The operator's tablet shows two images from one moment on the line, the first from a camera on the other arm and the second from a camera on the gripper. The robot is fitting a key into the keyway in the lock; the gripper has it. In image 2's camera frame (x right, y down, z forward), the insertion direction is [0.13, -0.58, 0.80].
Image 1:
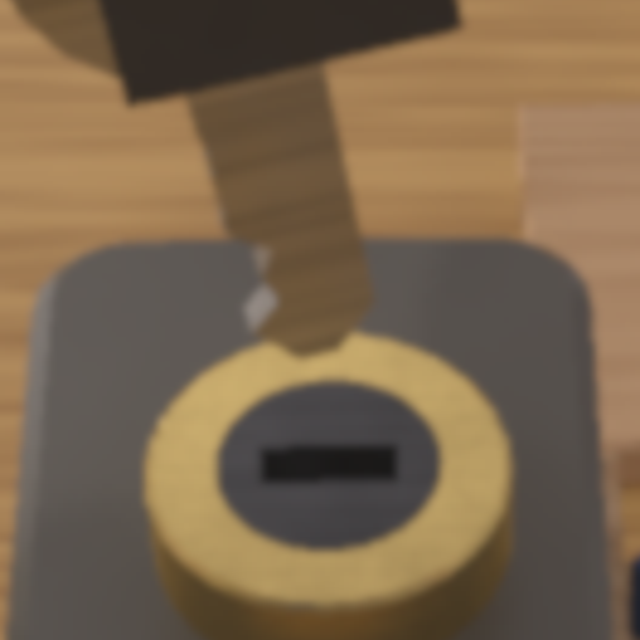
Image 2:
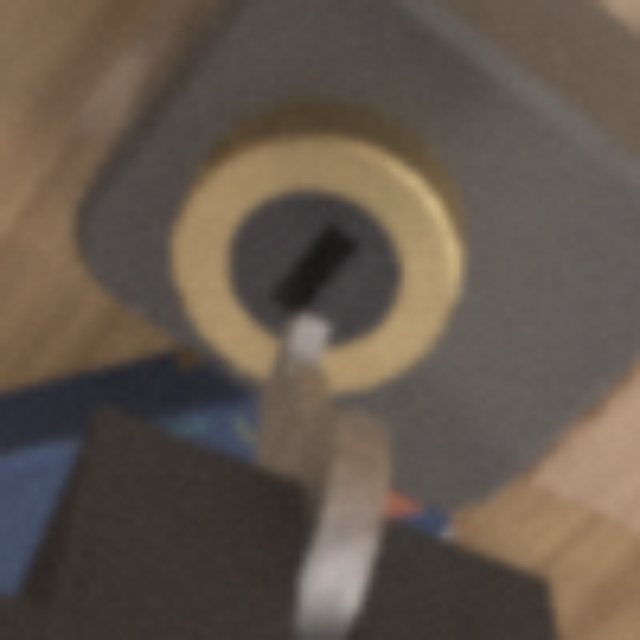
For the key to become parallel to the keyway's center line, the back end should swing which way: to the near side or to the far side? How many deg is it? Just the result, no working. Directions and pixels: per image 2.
Far side, 5 deg

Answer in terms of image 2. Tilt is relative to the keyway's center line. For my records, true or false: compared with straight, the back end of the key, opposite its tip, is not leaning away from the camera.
True

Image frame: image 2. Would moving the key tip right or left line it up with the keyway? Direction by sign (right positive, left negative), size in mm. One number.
0

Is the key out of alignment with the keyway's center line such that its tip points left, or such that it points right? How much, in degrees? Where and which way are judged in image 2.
Left, 6 deg

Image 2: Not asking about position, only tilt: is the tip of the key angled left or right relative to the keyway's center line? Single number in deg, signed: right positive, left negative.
-6

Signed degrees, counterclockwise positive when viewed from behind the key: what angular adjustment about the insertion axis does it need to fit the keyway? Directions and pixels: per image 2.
-13

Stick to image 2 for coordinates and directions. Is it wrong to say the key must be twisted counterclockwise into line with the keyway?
Yes
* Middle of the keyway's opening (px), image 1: (329, 464)
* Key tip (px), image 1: (315, 343)
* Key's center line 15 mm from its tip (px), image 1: (268, 145)
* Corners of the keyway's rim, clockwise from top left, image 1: (259, 447), (398, 443), (398, 481), (259, 484)
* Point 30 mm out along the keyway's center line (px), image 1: (301, 97)
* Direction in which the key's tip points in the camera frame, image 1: [0.01, 0.67, 0.75]
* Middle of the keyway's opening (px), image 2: (313, 271)
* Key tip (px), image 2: (297, 340)
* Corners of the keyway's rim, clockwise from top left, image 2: (330, 222), (362, 245), (297, 319), (267, 297)
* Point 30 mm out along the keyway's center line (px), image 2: (248, 495)
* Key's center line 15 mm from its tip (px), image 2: (291, 446)
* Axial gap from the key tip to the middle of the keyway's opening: 11 mm
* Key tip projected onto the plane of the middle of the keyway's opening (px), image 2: (317, 270)
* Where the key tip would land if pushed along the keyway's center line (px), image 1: (325, 462)
